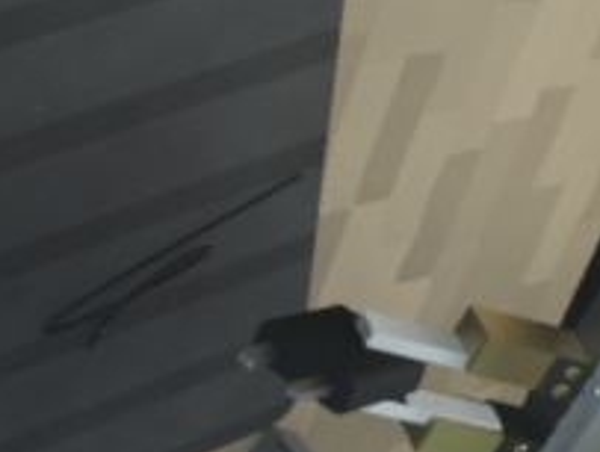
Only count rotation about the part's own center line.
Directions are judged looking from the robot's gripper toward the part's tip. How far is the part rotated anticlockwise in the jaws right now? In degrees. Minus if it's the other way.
-9
